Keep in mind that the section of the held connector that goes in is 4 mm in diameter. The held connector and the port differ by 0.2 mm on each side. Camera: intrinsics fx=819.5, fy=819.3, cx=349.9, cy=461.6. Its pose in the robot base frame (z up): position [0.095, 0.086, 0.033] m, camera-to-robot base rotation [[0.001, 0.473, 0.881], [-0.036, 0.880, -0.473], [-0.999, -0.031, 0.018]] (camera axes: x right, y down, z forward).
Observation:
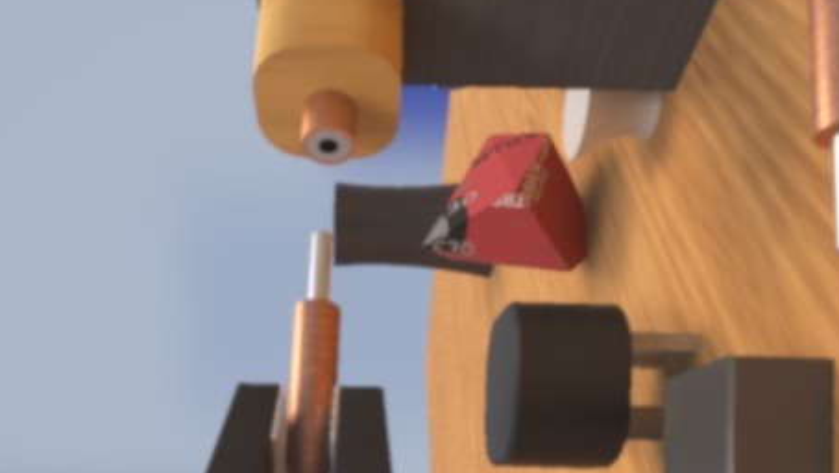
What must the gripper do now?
It's lined up and straight, so guide it straight in.
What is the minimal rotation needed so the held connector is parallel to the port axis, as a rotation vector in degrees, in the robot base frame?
[0, 0, 0]
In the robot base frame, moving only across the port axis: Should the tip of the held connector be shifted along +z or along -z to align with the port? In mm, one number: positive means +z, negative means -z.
0
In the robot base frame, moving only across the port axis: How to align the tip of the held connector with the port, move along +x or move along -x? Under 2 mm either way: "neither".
neither
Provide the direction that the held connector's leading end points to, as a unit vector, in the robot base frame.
[-0.13, -0.99, 0.00]
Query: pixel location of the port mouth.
x=328, y=146
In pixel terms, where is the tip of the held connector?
x=322, y=234
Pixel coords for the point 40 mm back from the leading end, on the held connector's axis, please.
x=312, y=413
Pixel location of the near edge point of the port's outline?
x=328, y=138
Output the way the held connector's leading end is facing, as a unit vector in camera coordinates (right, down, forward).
[0.04, -0.93, 0.35]
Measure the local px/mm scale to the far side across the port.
3.4
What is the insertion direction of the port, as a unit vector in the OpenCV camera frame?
[0.04, -0.93, 0.36]
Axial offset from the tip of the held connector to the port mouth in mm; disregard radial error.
23 mm
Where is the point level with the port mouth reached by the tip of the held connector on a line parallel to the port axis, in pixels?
x=327, y=146
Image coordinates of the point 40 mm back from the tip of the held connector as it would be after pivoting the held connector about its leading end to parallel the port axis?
x=312, y=412
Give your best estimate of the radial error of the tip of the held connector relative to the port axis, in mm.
0 mm
